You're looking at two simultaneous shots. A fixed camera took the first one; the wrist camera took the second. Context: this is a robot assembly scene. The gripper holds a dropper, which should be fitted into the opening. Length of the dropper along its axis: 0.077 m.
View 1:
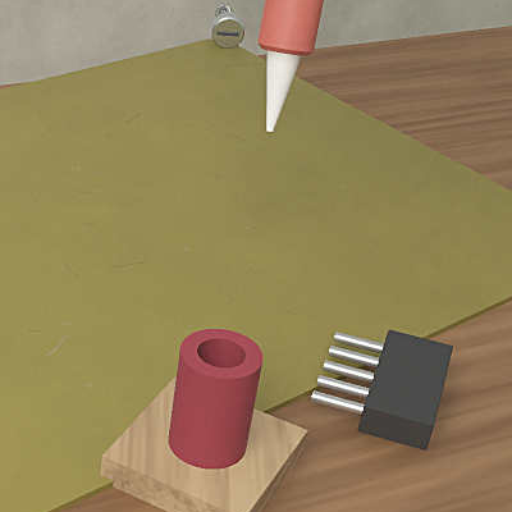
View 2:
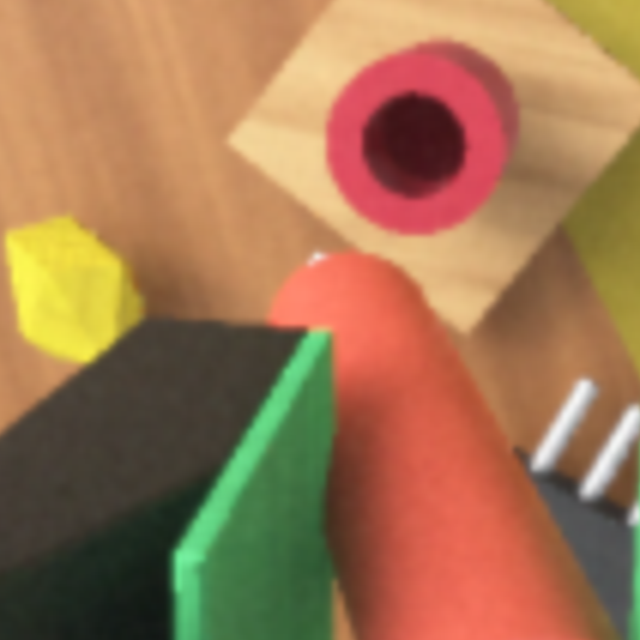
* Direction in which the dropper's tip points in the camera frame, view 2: [-0.23, -0.40, 0.88]
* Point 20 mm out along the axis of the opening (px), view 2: [391, 166]
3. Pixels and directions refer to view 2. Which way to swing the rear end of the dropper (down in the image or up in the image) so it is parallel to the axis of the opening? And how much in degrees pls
Up, 7°
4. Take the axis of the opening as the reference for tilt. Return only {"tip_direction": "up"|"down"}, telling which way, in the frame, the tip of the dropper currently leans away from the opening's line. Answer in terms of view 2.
{"tip_direction": "up"}
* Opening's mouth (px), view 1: [221, 353]
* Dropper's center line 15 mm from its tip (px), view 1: [282, 61]
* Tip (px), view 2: [321, 260]
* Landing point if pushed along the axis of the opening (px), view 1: [232, 353]
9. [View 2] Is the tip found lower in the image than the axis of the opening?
Yes
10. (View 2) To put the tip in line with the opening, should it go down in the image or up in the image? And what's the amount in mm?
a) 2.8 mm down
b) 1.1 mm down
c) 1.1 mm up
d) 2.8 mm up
d
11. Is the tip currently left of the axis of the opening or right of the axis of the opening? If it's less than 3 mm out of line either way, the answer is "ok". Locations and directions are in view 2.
ok
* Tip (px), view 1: [269, 131]
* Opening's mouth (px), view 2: [414, 145]
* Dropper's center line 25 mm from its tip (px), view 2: [364, 363]
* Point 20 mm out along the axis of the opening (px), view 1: [232, 286]
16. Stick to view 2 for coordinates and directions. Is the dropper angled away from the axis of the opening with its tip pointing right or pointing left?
Left
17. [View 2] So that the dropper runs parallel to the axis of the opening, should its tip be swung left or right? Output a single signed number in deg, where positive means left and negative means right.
-16
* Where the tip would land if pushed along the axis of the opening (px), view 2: [411, 170]
